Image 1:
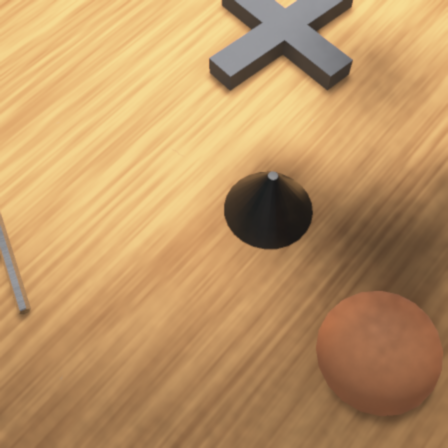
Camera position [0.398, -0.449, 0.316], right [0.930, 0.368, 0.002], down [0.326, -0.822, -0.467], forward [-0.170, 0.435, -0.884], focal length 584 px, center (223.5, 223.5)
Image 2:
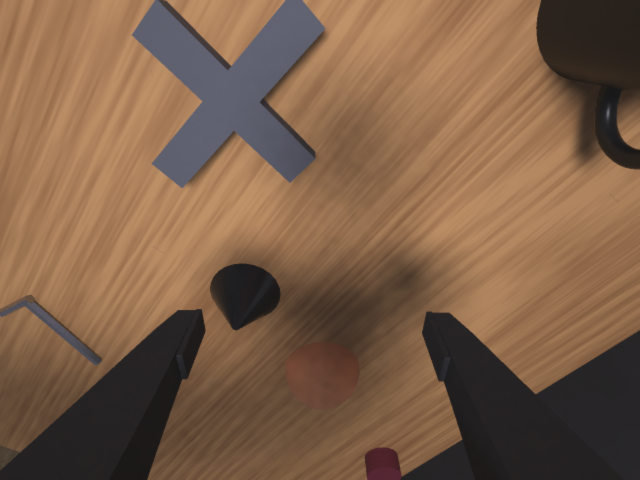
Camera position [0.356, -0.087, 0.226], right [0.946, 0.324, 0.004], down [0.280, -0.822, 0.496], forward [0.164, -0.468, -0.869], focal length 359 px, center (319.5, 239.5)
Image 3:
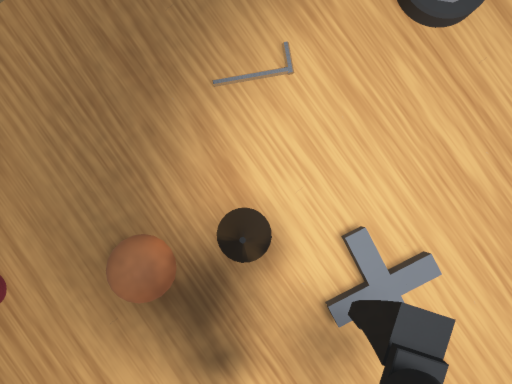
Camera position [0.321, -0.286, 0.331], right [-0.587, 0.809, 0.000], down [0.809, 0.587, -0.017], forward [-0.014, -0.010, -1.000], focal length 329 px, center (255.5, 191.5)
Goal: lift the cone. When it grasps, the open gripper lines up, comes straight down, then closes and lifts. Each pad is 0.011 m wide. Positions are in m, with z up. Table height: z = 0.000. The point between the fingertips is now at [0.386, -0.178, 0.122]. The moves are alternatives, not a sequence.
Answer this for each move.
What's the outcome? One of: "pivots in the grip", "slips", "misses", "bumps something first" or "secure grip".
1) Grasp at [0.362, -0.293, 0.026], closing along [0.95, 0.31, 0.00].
misses
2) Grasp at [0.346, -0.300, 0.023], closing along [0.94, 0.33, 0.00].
misses
